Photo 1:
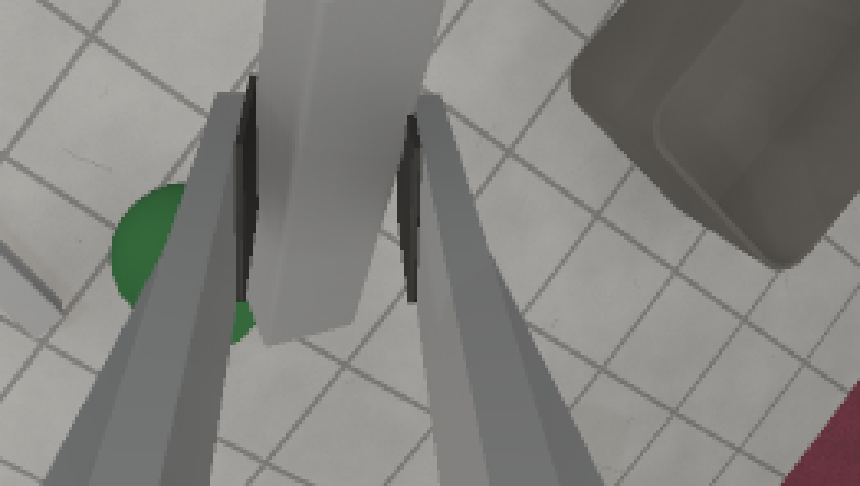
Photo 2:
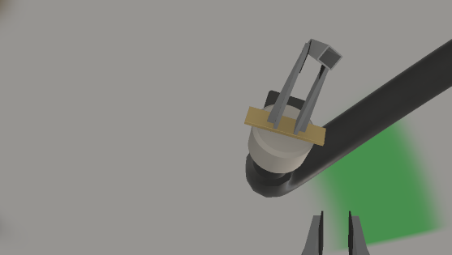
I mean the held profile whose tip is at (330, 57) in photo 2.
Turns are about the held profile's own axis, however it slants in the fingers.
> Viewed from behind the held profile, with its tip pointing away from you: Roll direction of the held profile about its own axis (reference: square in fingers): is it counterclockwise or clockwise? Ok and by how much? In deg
counterclockwise, 20°
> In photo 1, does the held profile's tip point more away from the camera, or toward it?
away
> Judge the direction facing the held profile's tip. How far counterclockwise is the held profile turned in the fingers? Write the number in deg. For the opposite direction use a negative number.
-20
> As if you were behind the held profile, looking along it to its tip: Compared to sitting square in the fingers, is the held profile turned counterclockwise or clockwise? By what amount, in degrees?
counterclockwise, 20°
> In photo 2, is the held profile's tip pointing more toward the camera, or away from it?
toward
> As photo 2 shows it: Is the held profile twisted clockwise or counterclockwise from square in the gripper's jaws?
clockwise
